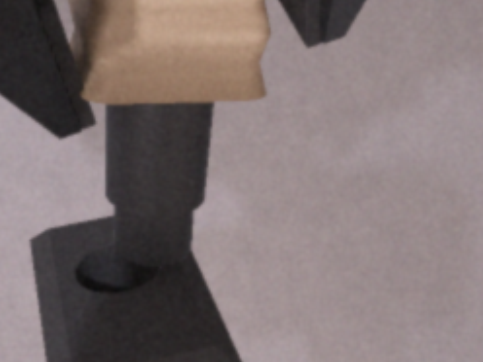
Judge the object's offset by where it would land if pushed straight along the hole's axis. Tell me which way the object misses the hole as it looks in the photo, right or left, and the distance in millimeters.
Right, 4.0 millimeters
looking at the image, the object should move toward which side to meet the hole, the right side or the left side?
the left side
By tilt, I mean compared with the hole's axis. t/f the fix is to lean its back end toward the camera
true
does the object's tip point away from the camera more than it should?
no
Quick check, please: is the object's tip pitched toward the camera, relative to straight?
Yes
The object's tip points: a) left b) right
a
